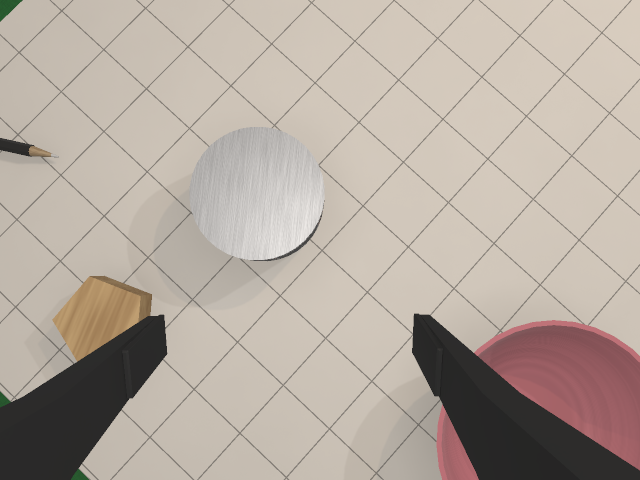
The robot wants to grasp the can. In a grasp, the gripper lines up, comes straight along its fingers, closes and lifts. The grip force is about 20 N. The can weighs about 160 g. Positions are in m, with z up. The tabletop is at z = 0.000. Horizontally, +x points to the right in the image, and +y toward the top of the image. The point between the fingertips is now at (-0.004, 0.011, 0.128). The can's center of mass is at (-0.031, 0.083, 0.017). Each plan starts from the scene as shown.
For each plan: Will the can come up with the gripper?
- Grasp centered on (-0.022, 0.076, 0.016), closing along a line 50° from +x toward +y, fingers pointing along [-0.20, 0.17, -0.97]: Yes.
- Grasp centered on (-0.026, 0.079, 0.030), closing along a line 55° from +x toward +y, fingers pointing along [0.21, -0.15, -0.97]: Yes.
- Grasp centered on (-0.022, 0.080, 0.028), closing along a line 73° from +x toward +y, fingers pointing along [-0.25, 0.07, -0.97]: Yes.
